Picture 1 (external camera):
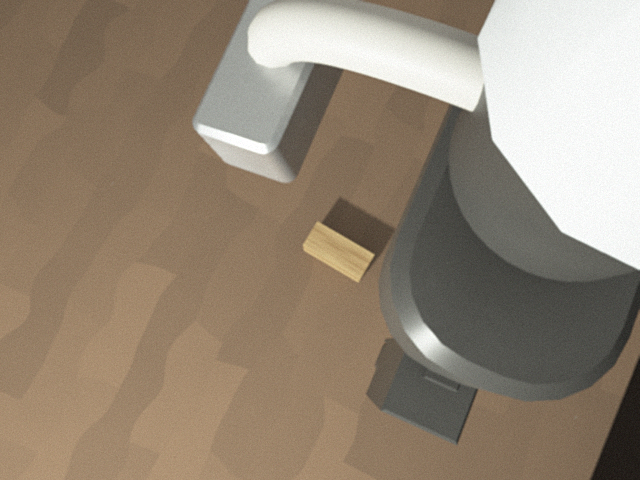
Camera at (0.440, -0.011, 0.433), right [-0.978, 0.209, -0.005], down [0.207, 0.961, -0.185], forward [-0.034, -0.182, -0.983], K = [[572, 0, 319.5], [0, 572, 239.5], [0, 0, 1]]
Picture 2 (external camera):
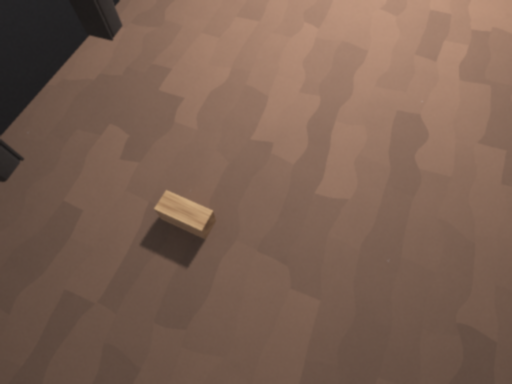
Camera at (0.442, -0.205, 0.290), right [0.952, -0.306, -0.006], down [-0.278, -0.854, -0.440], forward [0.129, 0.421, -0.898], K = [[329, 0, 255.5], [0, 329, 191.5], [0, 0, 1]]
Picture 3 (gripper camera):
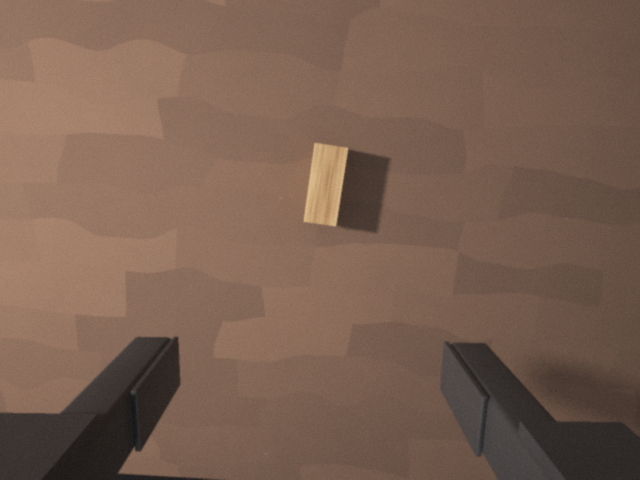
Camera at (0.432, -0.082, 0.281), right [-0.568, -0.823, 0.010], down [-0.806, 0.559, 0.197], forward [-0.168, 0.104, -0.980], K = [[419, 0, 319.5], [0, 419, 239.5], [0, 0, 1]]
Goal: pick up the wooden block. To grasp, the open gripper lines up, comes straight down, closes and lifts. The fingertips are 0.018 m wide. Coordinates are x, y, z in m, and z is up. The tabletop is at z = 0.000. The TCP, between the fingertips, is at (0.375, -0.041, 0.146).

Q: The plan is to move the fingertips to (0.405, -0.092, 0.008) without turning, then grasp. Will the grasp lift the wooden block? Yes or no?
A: Yes

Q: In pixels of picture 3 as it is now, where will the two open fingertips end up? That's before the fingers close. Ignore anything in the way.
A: (282, 181) and (422, 184)
